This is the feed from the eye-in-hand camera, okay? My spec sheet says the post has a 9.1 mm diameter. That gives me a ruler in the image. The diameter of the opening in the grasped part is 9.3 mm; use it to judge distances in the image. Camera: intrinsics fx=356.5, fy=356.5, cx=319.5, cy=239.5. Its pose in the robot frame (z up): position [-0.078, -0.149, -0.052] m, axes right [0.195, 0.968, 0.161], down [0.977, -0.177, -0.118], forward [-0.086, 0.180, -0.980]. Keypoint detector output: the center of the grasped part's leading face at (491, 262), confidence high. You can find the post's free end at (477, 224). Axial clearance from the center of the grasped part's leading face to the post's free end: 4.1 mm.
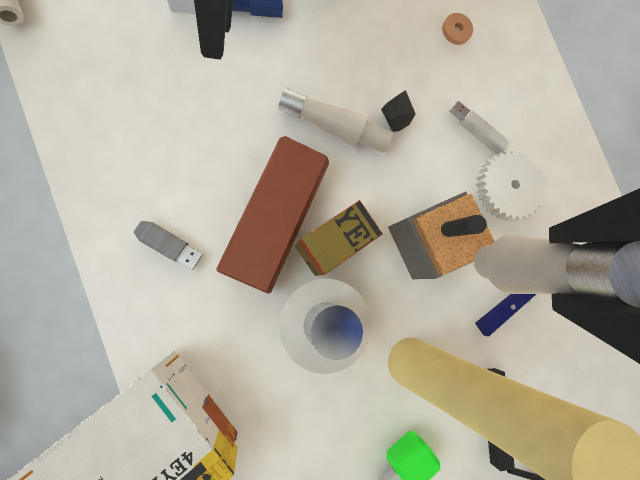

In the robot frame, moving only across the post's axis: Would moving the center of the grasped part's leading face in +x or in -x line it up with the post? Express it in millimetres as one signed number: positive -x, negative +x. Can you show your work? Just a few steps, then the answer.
Move down in the image ≈ -18.0 mm, along [0.99, -0.14, -0.08]
Move away from the camera ≈ -3.4 mm, along [0.15, 0.97, 0.20]
x: -18.0 × 0.99 + -3.4 × 0.15 = -18.3 mm
Answer: 18.3
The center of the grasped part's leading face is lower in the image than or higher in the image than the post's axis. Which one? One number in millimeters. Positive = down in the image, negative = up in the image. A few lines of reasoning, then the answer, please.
Leading end at (491, 262), post at (477, 224)
Gap along the axis ≈ 4.1 mm
Pushed straight on, it lands at (487, 261)
Its miss has a component of 38.1 px down in the image
Scale that way ≈ 2.11 px/mm
Offset = 38.1 / 2.11 = 18.1 mm
Answer: 18.1
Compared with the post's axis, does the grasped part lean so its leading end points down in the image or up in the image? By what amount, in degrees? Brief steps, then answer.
Leading end at (491, 262)
50 mm back along its center line: (559, 267)
If it were straight, that would be at (559, 267)
The difference has a component of 0.0 px down in the image
At about 3.12 px/mm, that's 0.0 / 3.12 = 0.0 mm
Its back end leans asin(0.0 / 50) = 0° that way
Answer: 0°
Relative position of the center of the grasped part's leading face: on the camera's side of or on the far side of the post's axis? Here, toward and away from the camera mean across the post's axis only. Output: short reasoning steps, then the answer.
Leading end at (491, 262), post at (477, 224)
Gap along the axis ≈ 4.1 mm
Pushed straight on, it lands at (487, 261)
Its miss has a component of 7.4 px away from the camera
Scale that way ≈ 2.15 px/mm
Offset = 7.4 / 2.15 = 3.4 mm
Answer: far side
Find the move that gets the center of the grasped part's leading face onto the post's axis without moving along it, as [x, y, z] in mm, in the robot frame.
[-18.3, -0.8, 0.8]
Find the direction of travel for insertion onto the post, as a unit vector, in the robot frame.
[-0.05, 0.21, -0.98]
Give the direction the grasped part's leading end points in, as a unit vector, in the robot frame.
[-0.05, 0.21, -0.98]
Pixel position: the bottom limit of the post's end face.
(478, 231)
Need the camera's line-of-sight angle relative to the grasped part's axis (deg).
23°
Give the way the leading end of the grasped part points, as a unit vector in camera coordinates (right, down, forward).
[0.04, 0.03, 1.00]
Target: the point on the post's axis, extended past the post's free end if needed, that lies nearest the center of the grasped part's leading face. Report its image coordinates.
(481, 223)
